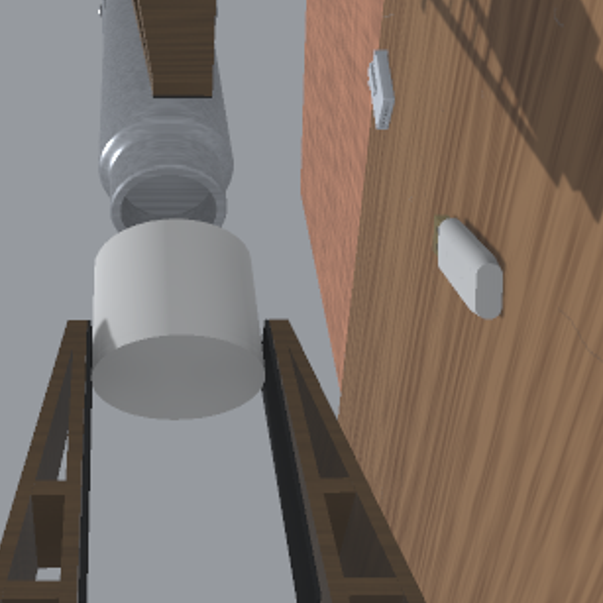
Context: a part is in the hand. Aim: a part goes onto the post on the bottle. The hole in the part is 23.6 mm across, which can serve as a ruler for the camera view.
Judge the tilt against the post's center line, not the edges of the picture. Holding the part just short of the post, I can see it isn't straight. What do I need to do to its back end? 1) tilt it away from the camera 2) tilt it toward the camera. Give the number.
2
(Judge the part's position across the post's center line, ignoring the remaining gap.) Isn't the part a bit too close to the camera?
Yes
